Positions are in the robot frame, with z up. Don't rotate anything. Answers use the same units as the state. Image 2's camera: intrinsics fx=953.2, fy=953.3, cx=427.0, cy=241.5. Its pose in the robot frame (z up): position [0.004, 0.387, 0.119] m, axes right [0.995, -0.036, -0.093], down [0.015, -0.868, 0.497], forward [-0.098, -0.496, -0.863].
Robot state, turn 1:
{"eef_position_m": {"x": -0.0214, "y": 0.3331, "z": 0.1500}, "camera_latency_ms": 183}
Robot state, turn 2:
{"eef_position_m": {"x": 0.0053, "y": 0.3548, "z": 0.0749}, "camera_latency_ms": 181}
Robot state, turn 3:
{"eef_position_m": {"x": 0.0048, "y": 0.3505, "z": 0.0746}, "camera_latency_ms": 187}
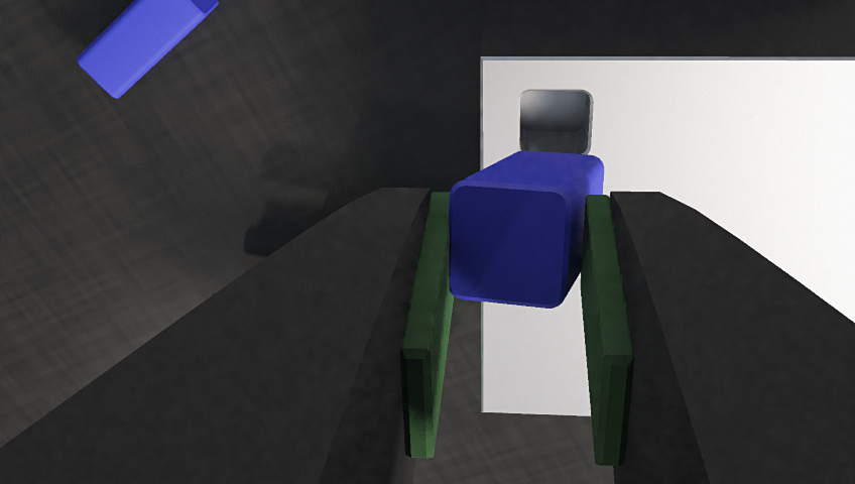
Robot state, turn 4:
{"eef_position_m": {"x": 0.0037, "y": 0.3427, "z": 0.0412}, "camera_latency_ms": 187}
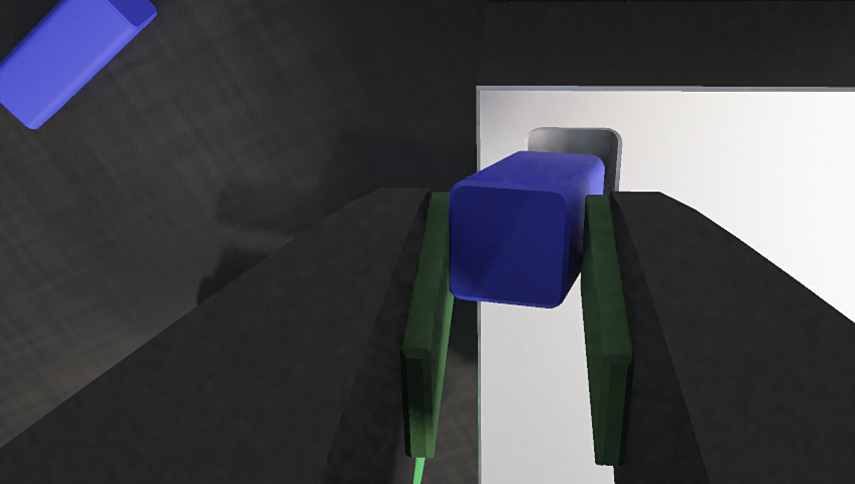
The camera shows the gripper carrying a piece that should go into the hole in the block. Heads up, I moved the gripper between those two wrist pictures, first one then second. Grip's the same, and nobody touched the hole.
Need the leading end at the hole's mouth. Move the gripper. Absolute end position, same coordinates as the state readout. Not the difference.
{"x": 0.0061, "y": 0.3402, "z": 0.0289}

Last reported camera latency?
187 ms

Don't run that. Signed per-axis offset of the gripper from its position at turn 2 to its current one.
{"x": -0.0016, "y": -0.0121, "z": -0.0337}
